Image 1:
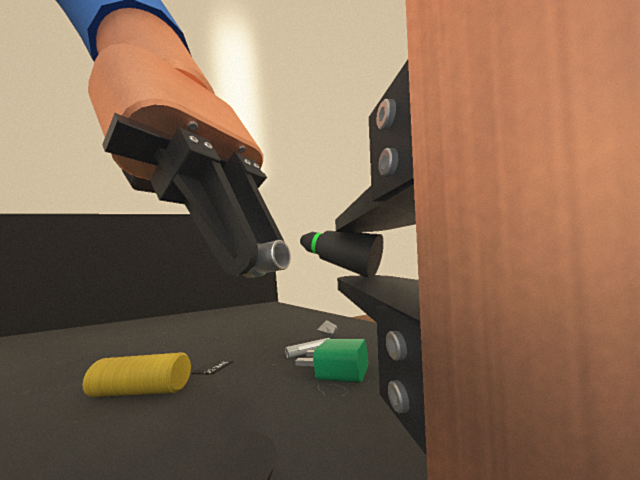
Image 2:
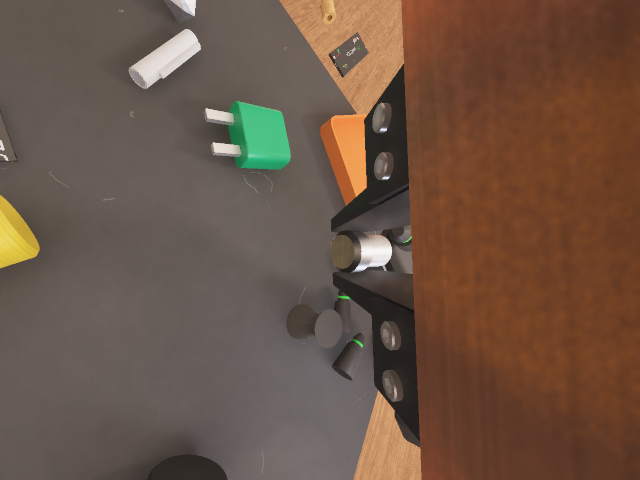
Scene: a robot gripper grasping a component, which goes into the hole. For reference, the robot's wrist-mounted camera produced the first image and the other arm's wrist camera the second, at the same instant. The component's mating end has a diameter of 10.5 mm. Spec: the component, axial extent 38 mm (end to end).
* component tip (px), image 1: (303, 240)
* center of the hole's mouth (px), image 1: (282, 254)
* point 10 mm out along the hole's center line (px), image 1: (299, 251)
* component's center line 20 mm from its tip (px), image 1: (338, 248)
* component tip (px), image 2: (398, 230)
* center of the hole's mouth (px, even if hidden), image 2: (378, 250)
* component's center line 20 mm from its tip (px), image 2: (404, 233)
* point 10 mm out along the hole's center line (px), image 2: (390, 250)
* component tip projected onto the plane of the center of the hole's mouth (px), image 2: (388, 230)
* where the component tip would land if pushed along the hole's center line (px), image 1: (291, 242)
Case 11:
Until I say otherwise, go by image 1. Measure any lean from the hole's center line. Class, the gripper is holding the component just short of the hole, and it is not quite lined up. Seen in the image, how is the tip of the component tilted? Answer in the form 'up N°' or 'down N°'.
up 21°
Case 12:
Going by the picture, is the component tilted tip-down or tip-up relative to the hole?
tip-up
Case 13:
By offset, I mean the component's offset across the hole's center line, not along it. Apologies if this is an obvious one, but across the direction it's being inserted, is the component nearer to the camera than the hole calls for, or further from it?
further
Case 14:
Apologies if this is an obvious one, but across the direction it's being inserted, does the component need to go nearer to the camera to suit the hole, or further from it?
nearer
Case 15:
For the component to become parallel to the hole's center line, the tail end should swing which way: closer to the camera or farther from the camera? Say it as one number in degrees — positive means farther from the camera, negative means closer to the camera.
4
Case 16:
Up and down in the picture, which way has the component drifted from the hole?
Up
